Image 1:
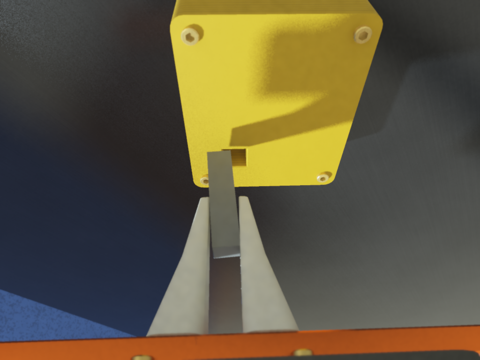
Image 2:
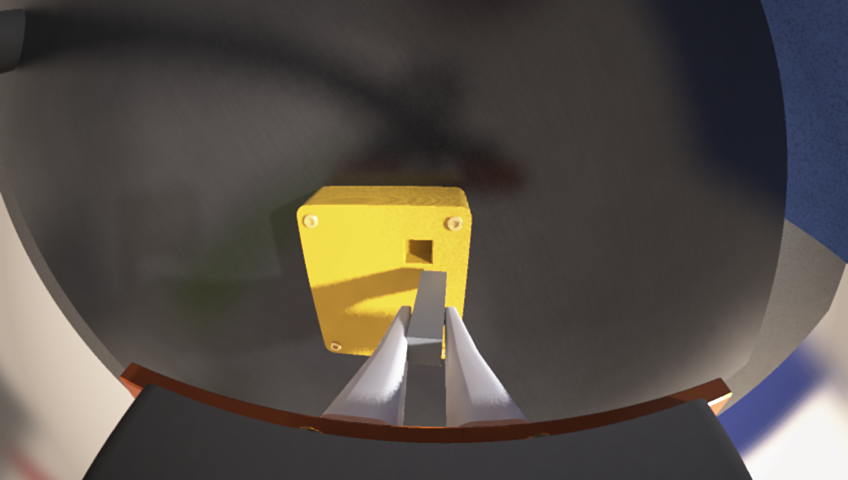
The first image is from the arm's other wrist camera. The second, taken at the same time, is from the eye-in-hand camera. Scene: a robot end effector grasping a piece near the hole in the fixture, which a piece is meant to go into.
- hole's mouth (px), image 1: [234, 158]
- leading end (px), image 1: [219, 158]
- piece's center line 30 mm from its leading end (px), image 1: [225, 233]
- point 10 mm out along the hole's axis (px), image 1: [235, 177]
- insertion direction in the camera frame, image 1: [-0.04, -0.74, 0.67]
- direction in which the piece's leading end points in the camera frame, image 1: [-0.10, -0.82, 0.57]
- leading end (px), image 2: [434, 281]
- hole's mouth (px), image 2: [418, 252]
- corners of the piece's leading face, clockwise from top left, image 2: [422, 269], [447, 271], [445, 293], [421, 291]
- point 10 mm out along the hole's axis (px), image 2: [416, 268]
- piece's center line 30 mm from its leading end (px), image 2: [426, 336]
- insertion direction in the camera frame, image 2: [0.03, -0.46, 0.89]
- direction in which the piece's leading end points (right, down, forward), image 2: [0.09, -0.34, 0.93]
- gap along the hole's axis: 7.0 mm
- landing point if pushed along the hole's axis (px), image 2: [434, 270]
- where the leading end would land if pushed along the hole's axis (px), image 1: [219, 145]

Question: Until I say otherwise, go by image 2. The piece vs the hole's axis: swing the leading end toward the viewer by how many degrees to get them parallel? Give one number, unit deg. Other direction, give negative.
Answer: 7

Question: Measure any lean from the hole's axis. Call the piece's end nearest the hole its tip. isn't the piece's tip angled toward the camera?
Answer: no

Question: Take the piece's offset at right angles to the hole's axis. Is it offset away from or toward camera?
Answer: Away

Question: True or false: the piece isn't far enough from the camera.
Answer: False

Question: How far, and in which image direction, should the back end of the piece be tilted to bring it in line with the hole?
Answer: 4° to the right
